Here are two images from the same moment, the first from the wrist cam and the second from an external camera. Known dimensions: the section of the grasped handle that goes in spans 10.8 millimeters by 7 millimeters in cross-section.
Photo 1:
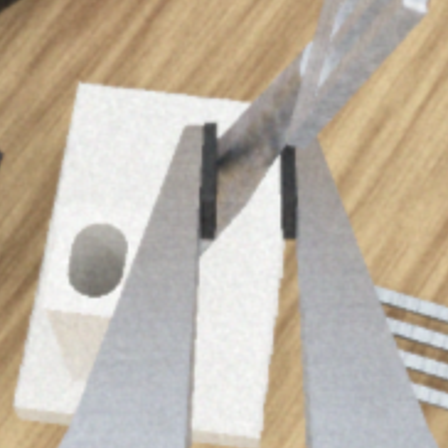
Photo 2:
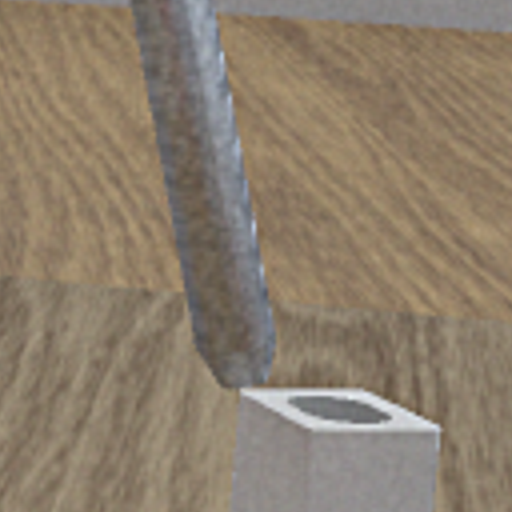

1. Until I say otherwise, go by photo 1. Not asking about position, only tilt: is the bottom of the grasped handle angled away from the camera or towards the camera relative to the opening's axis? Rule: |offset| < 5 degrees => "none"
away

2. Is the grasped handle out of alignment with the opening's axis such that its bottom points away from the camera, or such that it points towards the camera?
away

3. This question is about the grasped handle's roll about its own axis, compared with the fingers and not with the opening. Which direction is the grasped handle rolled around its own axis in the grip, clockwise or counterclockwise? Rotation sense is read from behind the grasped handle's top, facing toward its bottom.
clockwise

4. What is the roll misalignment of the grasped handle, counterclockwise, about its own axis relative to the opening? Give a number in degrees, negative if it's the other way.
-6.8

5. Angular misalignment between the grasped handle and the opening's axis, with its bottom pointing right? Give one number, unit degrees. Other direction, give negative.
-10.2

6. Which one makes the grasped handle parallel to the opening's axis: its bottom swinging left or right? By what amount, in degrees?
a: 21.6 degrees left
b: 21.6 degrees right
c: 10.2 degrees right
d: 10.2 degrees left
c
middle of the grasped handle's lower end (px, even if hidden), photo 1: (171, 249)
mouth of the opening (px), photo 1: (97, 259)
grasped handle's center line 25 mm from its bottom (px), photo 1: (200, 211)
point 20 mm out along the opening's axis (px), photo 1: (85, 209)
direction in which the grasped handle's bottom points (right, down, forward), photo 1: [-0.21, 0.29, 0.93]
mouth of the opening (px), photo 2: (338, 409)
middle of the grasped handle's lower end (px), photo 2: (243, 383)
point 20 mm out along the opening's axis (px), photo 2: (357, 213)
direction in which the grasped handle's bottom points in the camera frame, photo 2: [0.20, 0.97, 0.11]
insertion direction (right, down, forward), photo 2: [-0.06, 0.98, 0.17]
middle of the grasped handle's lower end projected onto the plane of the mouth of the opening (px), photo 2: (240, 413)
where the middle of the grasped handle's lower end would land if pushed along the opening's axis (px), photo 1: (171, 256)
